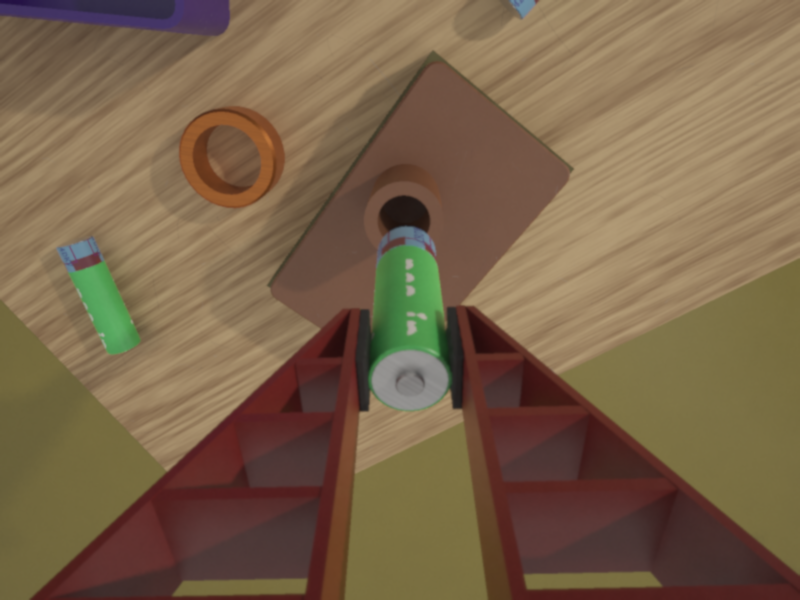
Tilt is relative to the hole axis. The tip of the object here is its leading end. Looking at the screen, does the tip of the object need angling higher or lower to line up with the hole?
Lower

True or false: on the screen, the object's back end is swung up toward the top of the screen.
False

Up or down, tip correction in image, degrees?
Down 7°

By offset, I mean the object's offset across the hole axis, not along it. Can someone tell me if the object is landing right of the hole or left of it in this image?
It's landing right of it.

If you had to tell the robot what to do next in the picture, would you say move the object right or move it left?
I'd say move it left.

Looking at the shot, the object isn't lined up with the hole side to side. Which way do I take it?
Left
